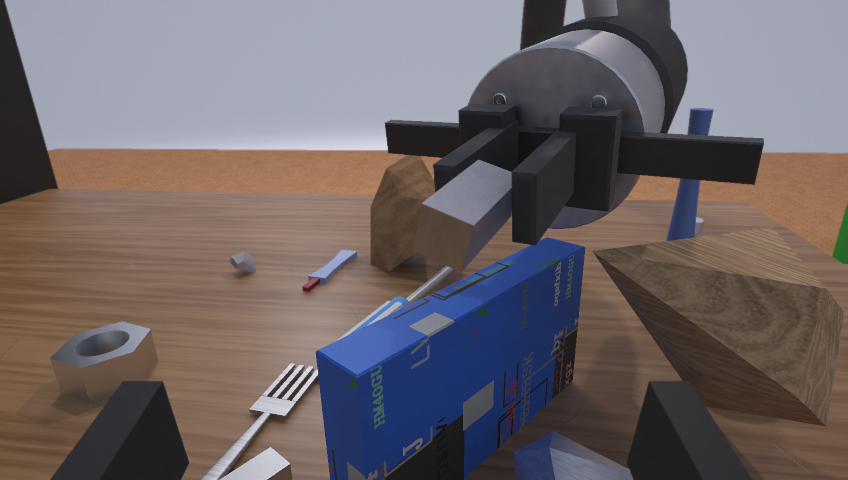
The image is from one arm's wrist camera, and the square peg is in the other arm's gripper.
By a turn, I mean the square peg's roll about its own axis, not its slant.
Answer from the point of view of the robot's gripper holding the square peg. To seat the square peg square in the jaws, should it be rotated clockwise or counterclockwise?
Clockwise

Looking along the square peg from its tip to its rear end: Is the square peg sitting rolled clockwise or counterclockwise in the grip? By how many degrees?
Clockwise, 16 deg
